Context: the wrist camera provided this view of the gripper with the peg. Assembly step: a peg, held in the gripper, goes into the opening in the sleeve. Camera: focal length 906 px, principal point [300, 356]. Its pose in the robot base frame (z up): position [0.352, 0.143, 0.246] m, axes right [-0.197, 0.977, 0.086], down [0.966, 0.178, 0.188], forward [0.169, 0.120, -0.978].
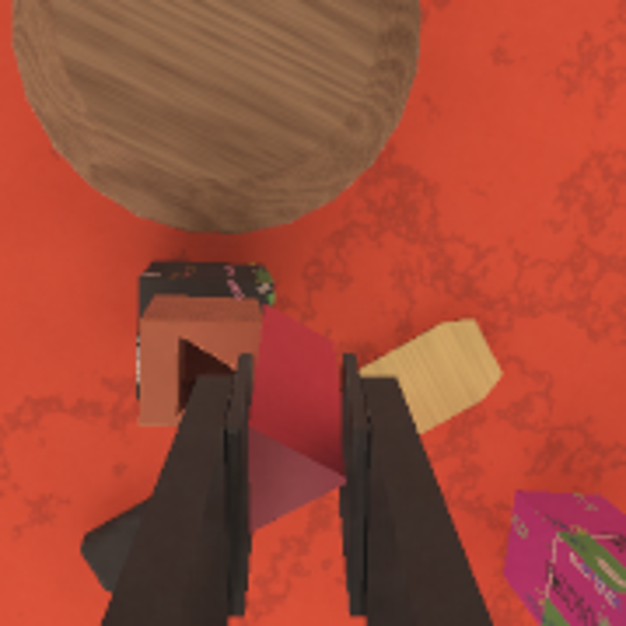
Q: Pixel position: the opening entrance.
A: [201, 375]

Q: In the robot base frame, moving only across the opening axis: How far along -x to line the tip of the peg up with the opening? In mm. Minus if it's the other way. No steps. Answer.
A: -9.4

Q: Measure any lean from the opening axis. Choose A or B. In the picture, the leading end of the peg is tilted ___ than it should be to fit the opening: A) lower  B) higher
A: B

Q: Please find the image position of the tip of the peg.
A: [288, 341]

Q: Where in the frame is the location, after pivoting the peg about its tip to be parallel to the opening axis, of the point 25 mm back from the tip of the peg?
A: [299, 369]

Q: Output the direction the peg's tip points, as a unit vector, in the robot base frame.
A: [-0.14, 0.06, -0.99]

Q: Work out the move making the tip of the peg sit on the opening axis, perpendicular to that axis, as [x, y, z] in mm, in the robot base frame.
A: [9.4, -14.3, 0.0]

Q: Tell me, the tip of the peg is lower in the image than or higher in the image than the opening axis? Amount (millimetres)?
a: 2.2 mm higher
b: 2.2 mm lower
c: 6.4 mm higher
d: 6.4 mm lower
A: c

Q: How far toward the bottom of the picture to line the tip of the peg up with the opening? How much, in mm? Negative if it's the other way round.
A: +6.4

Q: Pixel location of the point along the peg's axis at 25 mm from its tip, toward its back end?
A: [286, 388]

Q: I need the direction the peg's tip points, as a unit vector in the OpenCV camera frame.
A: [0.00, -0.31, 0.95]

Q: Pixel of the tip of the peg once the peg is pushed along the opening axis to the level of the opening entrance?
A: [287, 340]

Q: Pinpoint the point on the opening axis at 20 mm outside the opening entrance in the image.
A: [199, 401]

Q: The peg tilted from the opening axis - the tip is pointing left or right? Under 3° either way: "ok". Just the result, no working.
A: right

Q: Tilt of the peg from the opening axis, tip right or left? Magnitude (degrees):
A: 5° right

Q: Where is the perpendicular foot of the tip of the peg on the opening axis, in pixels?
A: [201, 377]

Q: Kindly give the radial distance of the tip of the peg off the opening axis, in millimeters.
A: 17.1
